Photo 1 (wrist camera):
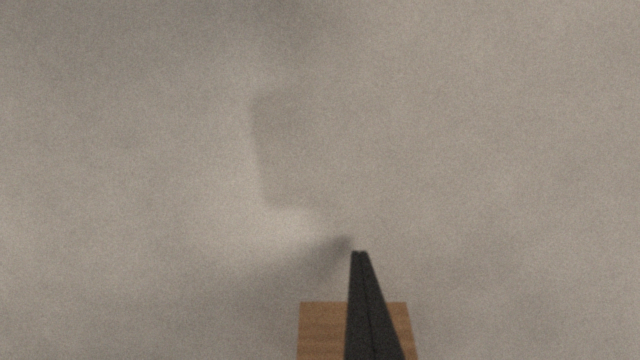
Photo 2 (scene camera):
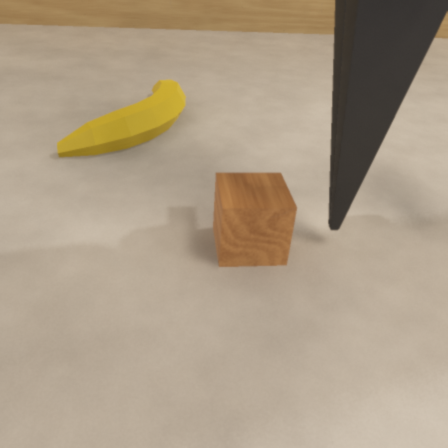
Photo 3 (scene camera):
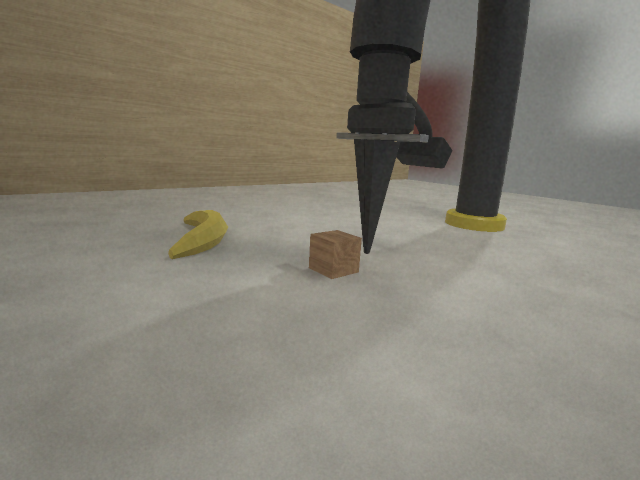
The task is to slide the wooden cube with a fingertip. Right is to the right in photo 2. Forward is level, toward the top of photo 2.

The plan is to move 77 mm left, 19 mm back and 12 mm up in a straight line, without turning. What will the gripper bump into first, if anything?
The wooden cube
